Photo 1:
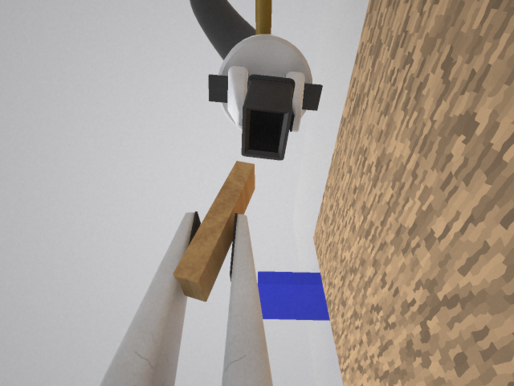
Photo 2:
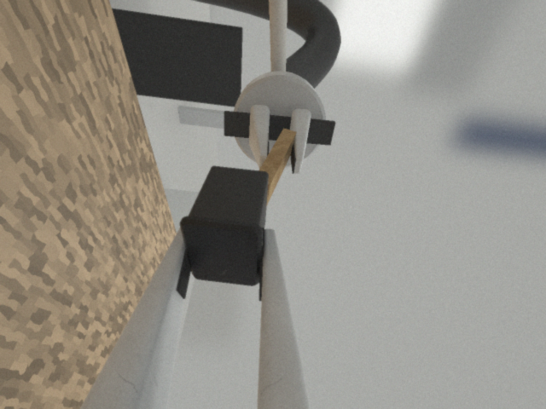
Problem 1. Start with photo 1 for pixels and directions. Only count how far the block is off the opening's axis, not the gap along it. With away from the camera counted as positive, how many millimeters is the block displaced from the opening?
13.3 mm
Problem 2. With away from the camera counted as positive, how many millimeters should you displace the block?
-13.3 mm
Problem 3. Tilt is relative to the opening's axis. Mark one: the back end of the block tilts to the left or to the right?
left
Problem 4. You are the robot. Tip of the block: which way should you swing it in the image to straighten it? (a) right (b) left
b
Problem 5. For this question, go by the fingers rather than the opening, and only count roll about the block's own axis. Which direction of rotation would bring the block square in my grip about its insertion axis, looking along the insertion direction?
Clockwise
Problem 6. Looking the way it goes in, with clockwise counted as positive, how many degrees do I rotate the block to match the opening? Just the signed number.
+5
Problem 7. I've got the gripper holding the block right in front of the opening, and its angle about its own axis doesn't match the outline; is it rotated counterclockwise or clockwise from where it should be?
It's rotated 5° counterclockwise from where it should be.
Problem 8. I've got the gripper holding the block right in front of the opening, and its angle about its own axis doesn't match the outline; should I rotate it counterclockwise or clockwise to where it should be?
Rotate it 5° clockwise.
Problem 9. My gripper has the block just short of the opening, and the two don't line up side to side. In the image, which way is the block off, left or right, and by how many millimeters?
Left, 6.3 mm
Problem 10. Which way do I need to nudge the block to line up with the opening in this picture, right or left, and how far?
Right, 6.3 mm
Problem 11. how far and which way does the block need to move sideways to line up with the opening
6.3 mm right
